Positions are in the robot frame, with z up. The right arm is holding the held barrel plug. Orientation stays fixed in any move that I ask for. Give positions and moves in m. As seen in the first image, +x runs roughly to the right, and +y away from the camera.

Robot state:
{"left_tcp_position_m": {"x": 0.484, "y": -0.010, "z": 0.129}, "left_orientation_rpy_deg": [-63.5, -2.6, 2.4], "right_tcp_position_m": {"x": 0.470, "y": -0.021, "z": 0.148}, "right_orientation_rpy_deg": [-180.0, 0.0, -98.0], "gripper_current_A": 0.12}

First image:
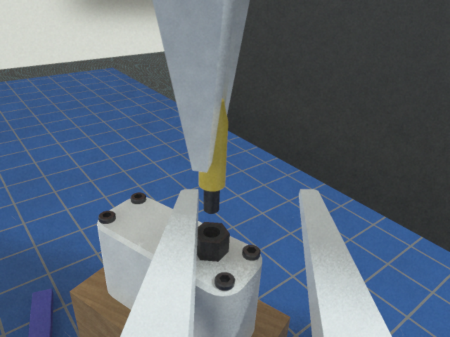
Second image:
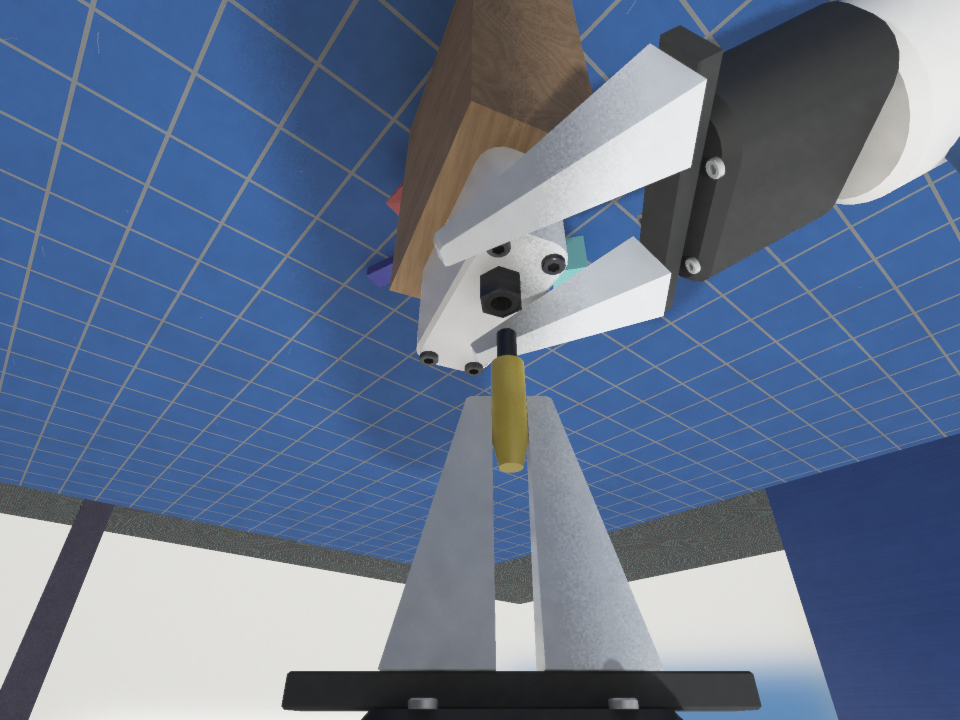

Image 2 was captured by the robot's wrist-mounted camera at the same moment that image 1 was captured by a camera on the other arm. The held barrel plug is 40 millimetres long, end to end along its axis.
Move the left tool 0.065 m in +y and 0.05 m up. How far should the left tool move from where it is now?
{"x": 0.000, "y": 0.065, "z": 0.050}
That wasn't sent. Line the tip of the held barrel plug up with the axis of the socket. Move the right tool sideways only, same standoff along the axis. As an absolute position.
{"x": 0.470, "y": -0.020, "z": 0.148}
